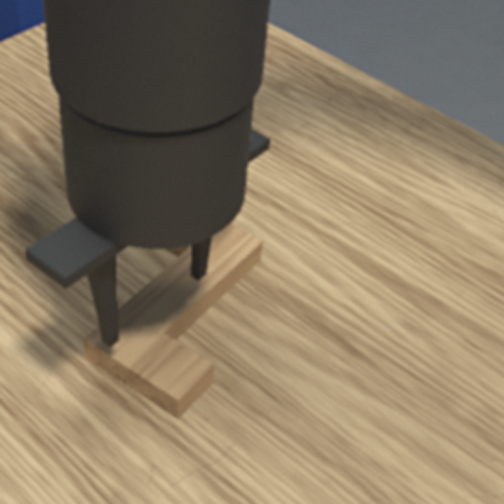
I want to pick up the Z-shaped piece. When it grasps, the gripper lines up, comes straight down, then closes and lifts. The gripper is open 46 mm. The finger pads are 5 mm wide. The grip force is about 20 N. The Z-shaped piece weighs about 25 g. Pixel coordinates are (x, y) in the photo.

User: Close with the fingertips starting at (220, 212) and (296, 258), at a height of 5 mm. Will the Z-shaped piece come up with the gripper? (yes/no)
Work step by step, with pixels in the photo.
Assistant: Way in: clear.
Between the pads: nothing. They close 5 mm to the side of it.
Answer: no
